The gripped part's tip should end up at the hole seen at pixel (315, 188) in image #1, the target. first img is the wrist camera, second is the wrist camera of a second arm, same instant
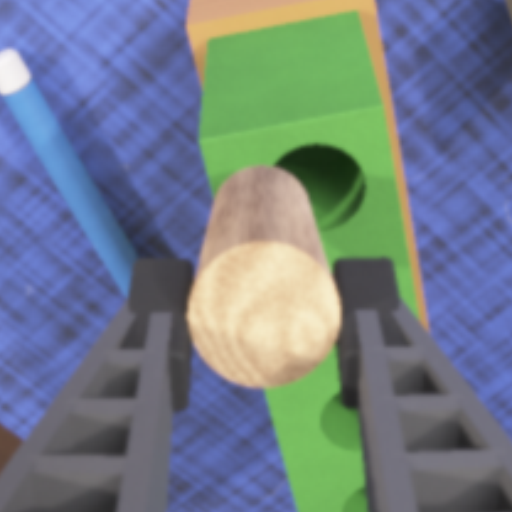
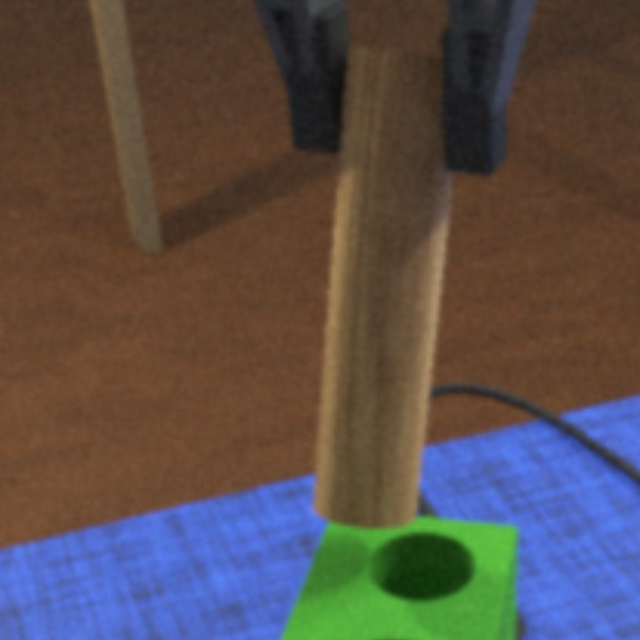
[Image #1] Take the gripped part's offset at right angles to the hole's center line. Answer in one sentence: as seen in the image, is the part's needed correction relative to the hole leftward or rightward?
Its needed correction is rightward.
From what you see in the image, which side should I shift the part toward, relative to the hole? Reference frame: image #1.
The right
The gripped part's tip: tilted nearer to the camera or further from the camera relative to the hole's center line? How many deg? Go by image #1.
Further, 20 deg
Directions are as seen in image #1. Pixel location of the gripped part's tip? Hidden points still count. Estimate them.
(261, 213)
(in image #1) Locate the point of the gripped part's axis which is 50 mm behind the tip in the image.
(262, 268)
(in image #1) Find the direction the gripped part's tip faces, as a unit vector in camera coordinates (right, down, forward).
[-0.05, -0.12, 0.99]
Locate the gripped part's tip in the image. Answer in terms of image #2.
(364, 512)
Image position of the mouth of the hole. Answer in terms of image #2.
(421, 565)
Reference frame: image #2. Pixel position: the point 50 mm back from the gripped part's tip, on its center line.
(390, 232)
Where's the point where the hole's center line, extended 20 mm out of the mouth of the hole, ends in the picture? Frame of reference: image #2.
(419, 477)
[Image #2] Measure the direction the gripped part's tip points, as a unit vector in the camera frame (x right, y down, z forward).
[-0.13, 0.94, 0.33]
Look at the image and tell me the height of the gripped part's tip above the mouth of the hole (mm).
10 mm
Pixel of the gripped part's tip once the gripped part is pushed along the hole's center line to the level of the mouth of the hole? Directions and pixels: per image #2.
(367, 553)
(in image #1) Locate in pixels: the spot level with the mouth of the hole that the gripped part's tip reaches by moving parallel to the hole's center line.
(260, 189)
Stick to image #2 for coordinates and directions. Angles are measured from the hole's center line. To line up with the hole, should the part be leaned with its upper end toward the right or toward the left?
Its upper end should be leaned toward the left.
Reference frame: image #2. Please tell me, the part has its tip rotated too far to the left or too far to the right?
Too far to the left.
